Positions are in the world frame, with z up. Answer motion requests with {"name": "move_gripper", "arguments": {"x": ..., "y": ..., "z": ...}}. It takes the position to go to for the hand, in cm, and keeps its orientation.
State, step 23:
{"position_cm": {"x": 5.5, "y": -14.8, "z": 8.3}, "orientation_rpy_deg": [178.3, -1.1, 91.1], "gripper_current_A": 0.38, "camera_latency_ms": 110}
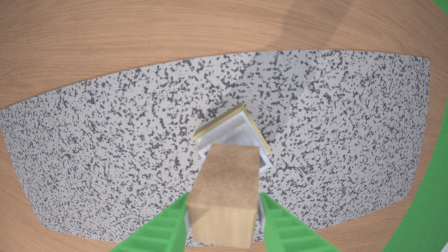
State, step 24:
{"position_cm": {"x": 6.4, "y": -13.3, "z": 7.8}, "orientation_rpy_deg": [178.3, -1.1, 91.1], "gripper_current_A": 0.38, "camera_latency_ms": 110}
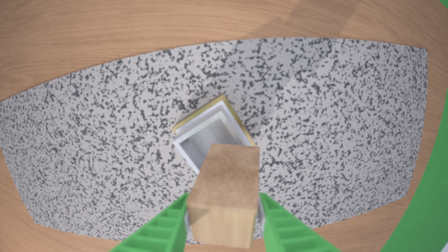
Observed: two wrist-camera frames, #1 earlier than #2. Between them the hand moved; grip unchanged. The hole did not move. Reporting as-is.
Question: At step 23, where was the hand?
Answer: {"x": 5.5, "y": -14.8, "z": 8.3}

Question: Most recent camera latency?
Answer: 110 ms
